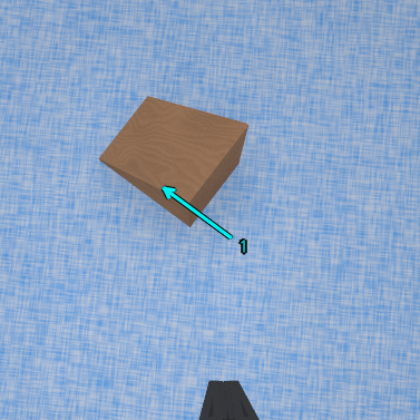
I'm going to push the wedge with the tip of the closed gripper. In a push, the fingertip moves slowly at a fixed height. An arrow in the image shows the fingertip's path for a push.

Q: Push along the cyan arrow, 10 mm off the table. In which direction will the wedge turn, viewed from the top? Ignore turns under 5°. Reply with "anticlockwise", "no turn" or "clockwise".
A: clockwise
